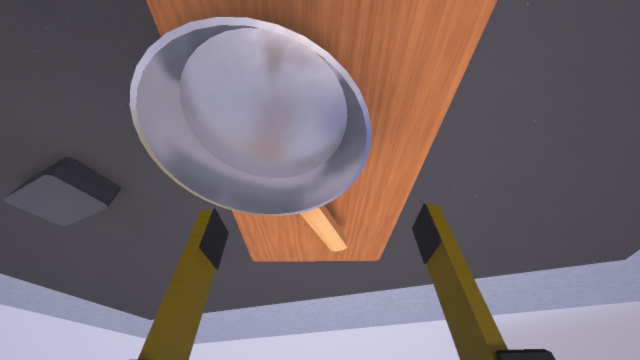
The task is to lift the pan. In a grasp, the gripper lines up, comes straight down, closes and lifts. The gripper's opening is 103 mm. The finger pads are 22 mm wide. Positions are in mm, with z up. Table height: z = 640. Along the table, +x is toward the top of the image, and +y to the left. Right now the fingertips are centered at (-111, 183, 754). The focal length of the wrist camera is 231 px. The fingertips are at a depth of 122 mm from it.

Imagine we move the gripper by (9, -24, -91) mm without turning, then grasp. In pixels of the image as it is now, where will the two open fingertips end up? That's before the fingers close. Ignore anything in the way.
(282, 116) and (413, 113)

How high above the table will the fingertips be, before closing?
22 mm

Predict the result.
It swings in the fingers, since they grip too far from its center of mass.

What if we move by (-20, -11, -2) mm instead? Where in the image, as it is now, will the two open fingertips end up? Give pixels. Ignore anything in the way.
(252, 237) and (423, 233)

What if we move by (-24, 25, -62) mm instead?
(222, 173) and (352, 170)
